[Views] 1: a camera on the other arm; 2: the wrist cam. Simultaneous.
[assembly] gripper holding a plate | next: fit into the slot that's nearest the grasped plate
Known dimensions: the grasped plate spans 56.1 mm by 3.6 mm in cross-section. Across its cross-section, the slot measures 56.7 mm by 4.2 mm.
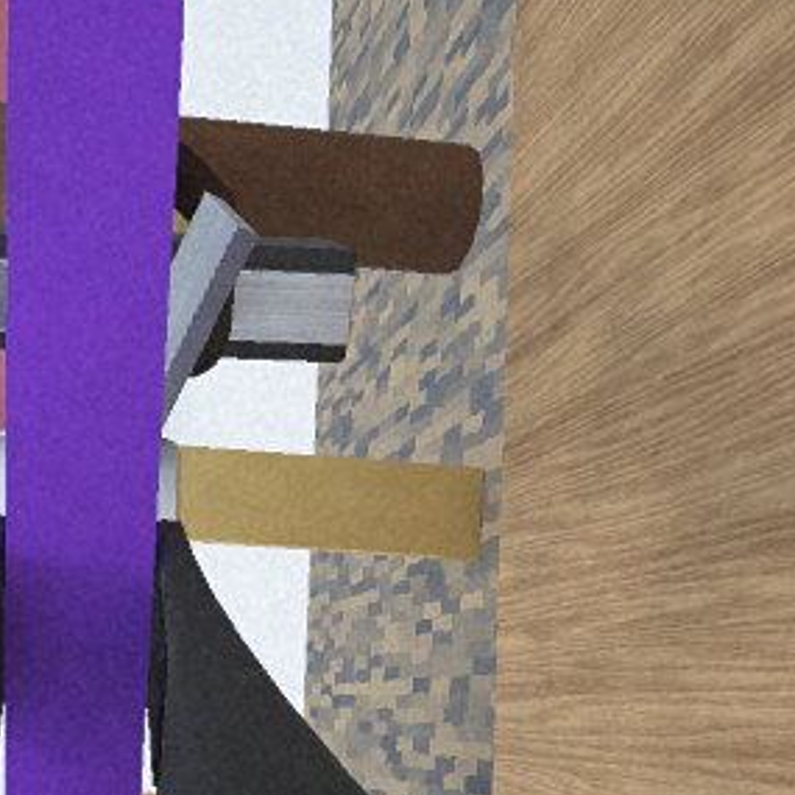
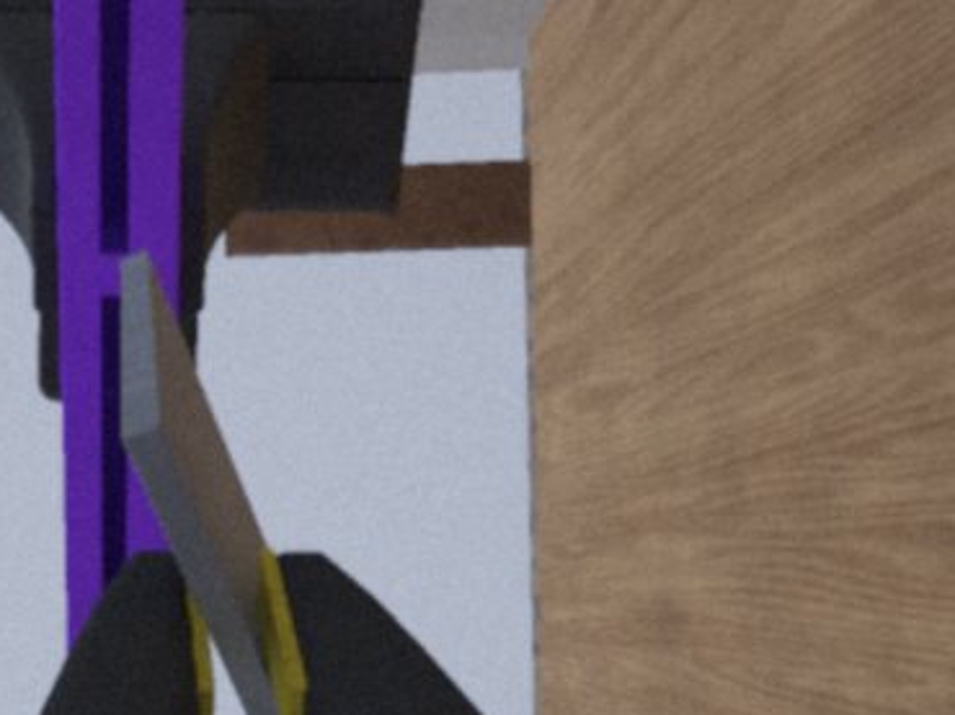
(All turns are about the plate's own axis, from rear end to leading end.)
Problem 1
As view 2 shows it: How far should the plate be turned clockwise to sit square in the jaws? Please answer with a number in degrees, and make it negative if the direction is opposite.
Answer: 23
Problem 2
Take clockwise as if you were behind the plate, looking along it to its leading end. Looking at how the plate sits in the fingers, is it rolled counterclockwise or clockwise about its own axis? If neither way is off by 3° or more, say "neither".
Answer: Counterclockwise
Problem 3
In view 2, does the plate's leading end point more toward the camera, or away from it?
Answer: Away
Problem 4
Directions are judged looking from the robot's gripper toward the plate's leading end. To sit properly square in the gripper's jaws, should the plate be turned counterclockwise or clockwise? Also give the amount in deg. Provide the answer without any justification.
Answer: 23° clockwise
